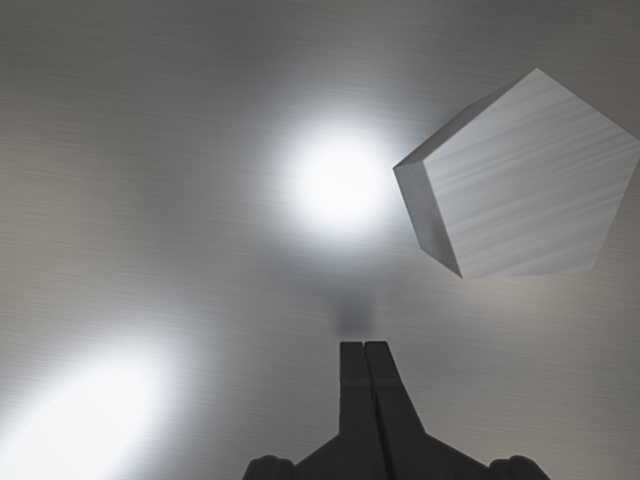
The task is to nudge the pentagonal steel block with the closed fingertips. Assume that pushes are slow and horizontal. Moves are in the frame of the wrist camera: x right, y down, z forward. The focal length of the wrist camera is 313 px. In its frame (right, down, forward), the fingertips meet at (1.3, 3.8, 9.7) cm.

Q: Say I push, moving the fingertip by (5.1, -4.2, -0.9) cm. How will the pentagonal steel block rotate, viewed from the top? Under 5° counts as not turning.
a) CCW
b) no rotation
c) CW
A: a

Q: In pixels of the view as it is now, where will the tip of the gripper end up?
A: (550, 227)

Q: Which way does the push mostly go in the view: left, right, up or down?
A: right
